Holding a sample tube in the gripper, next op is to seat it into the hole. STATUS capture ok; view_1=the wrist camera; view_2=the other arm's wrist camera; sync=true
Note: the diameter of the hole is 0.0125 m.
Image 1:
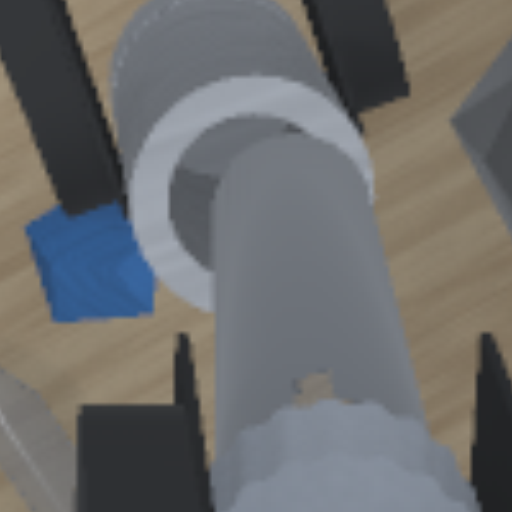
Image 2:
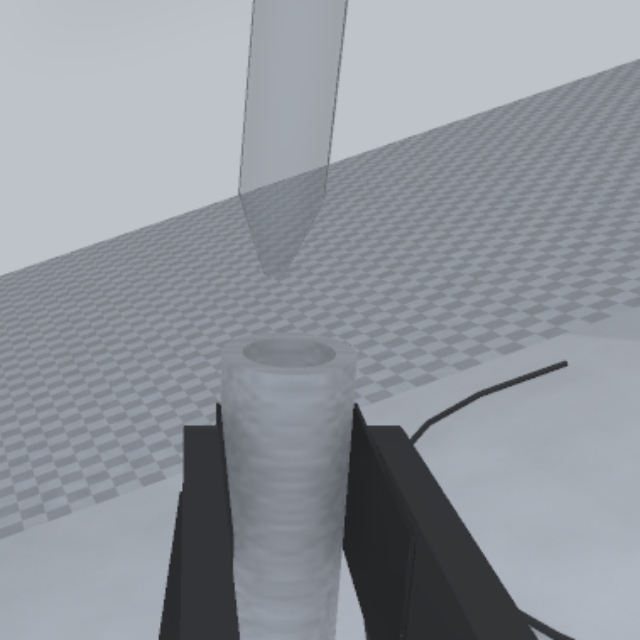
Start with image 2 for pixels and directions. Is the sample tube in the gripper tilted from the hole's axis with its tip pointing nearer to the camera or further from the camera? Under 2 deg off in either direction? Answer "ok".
ok
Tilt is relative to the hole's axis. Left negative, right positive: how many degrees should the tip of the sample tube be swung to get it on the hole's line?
3.2°
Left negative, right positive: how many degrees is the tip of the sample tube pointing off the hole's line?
-3.2°
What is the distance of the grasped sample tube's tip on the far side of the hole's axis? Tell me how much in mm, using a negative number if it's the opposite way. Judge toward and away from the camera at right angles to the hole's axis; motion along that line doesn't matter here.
-2.7
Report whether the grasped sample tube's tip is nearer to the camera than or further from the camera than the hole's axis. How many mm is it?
2.7 mm nearer
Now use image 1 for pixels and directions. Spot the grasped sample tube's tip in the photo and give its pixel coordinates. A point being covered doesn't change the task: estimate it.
(288, 185)
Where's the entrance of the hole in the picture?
(252, 198)
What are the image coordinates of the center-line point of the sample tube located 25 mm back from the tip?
(298, 262)
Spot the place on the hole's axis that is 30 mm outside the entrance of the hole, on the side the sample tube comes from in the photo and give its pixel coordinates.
(285, 291)
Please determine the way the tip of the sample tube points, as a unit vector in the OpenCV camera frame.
[0.06, -0.35, 0.93]
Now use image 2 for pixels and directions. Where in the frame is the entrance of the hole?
(289, 352)
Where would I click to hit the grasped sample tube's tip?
(274, 274)
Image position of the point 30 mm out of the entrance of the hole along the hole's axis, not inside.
(300, 113)
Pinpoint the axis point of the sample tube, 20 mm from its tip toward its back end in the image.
(290, 106)
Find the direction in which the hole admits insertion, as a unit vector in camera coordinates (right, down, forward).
[0.00, 0.90, 0.45]
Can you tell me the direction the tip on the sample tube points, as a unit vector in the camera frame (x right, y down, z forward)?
[-0.05, 0.88, 0.46]
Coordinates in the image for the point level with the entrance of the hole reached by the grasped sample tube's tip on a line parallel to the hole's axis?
(270, 358)
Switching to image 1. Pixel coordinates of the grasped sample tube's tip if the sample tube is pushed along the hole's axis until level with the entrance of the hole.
(276, 155)
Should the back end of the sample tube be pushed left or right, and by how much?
Right, 3.3°
